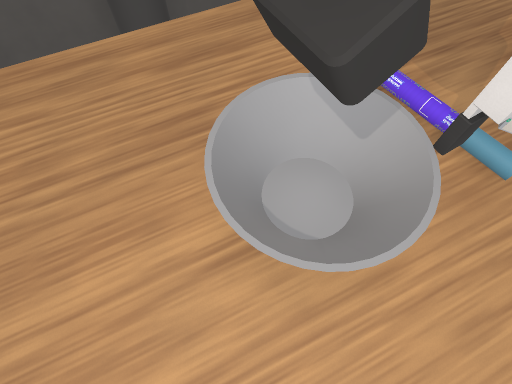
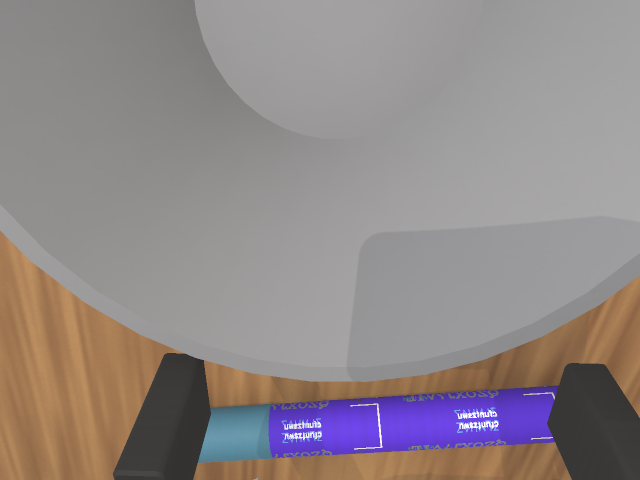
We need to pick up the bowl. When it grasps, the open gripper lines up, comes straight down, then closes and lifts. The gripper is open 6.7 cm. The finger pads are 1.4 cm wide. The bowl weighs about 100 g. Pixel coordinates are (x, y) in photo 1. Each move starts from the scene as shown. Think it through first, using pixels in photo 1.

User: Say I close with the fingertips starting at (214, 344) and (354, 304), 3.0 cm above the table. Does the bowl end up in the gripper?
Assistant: Way in: clear.
Between the pads: nothing. They close 0.5 cm to the side of it.
Answer: No

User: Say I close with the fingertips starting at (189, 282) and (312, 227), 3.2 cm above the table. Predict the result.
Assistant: Way in: clear.
The fingers overlap it by 1.9 cm from their tips.
Width at the pads: 2.2 cm
Once gripped, the pads press on it about 20° from head-on.
Weight: about 100 g
Center of mass: (312, 181), 5.3 cm horizontally from the middle of where it's gripped
That's more twist than the pads can resist.
Answer: It swings in the fingers, since they grip too far from its center of mass.
